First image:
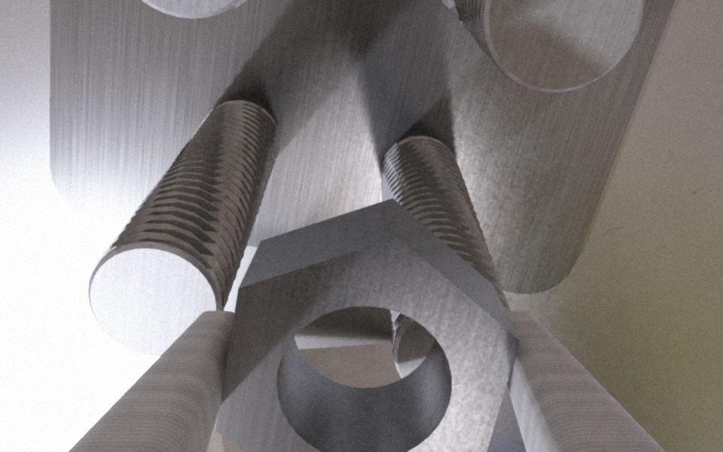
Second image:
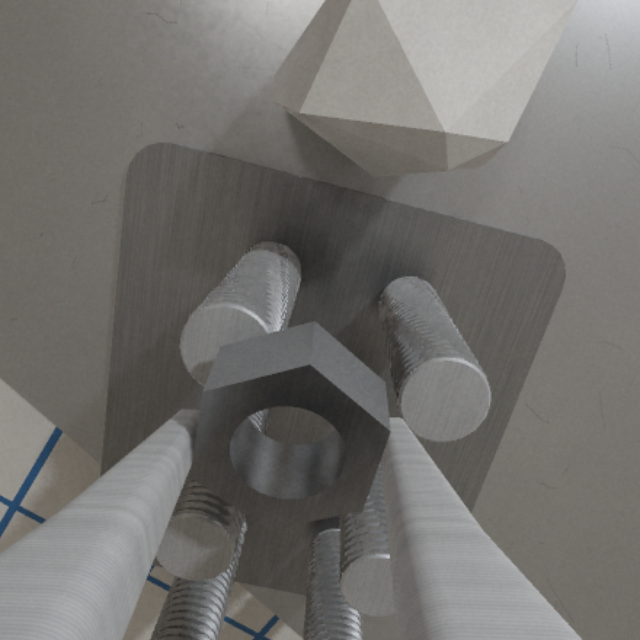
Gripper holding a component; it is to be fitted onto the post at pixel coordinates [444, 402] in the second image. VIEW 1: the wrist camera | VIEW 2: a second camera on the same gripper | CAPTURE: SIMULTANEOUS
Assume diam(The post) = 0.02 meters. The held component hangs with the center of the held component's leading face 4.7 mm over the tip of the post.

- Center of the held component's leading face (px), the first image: x=364, y=323
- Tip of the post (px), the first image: x=153, y=304
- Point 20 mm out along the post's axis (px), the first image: x=106, y=393
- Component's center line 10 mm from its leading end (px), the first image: x=364, y=357
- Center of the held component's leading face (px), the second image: x=294, y=403
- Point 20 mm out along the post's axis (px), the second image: x=462, y=447
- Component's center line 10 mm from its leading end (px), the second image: x=290, y=432
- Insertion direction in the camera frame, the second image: [0.01, -0.42, 0.91]
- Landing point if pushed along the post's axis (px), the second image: x=296, y=394
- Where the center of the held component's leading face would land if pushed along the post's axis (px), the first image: x=364, y=305
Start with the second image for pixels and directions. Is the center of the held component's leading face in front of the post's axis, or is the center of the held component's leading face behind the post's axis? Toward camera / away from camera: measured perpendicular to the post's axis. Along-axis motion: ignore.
In front
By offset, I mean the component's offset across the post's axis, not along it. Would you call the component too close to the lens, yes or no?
Yes
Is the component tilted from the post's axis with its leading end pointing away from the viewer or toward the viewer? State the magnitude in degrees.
8° toward
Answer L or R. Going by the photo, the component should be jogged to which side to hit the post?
R
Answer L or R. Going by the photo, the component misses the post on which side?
L
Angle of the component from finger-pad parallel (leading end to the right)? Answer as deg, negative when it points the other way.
0
